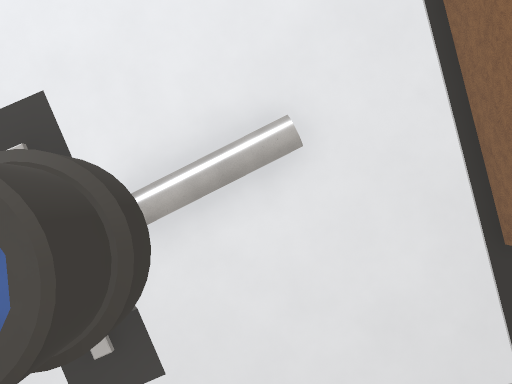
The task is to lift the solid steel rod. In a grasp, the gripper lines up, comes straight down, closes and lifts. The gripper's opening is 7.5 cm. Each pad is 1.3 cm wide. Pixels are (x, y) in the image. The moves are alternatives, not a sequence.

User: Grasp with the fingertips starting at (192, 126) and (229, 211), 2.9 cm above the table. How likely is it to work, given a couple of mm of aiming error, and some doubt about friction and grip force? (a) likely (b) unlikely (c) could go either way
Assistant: b

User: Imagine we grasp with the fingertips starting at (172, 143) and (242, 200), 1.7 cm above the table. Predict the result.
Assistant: It slips out of the fingers as they lift.
